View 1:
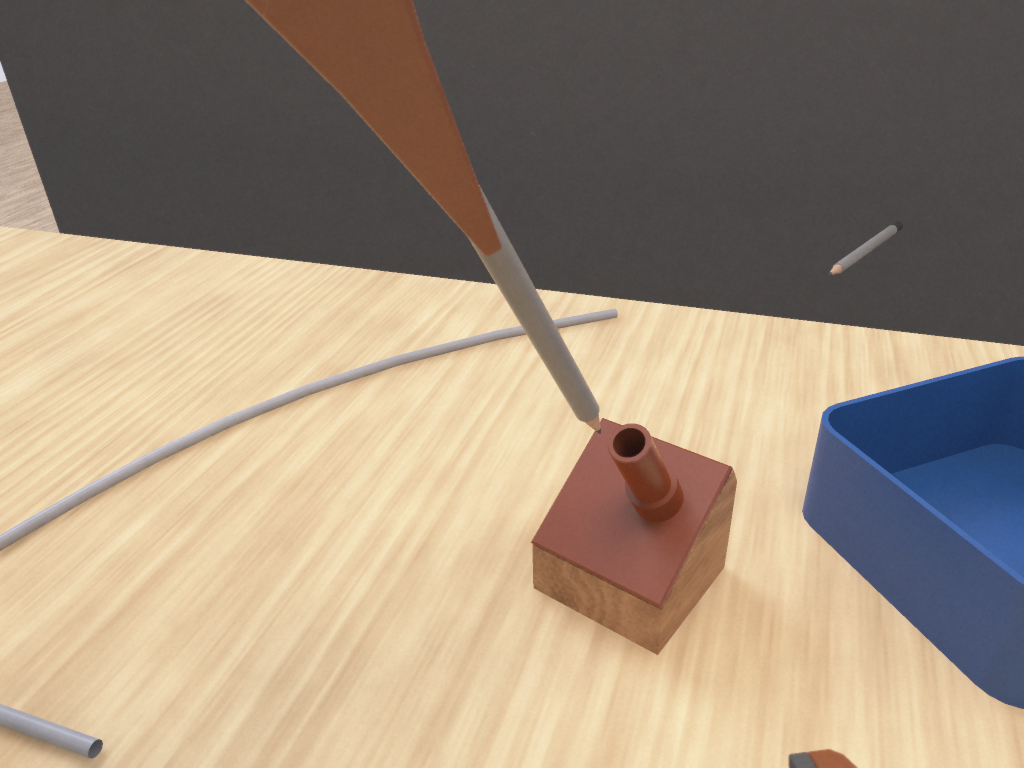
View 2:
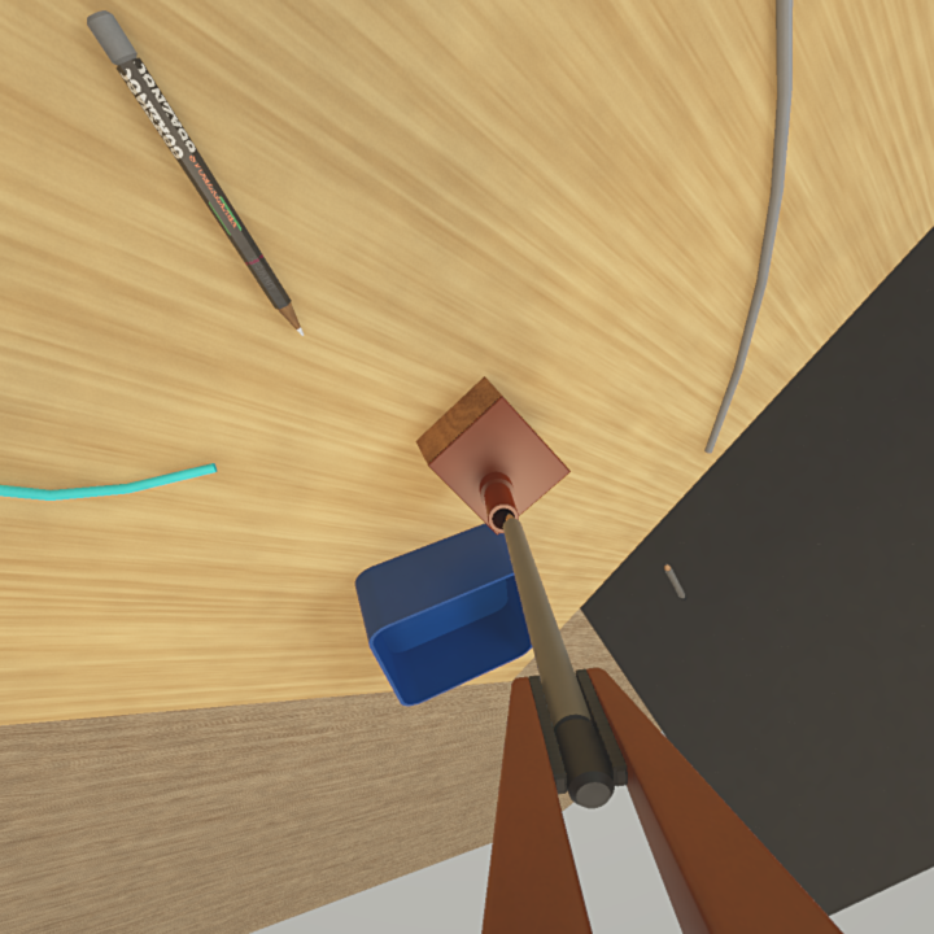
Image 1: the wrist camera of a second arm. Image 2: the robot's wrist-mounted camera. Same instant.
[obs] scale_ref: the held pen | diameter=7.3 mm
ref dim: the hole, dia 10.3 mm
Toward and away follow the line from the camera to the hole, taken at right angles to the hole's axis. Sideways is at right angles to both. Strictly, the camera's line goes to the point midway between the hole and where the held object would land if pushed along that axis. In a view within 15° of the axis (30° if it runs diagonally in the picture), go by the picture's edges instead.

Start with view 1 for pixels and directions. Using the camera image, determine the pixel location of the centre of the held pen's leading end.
(600, 432)

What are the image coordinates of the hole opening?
(629, 442)

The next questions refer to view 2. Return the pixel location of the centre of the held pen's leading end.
(508, 513)

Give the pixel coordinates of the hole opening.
(503, 518)

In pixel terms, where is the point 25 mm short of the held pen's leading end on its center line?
(516, 539)

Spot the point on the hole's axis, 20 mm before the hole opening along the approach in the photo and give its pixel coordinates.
(508, 538)

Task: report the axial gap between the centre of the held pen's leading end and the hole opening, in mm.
10.5

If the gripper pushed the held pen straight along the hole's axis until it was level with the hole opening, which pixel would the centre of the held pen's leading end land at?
(505, 505)

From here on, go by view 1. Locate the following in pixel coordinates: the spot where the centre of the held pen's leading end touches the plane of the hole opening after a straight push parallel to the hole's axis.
(608, 448)

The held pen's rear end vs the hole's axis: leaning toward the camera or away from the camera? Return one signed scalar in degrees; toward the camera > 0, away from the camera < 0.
0
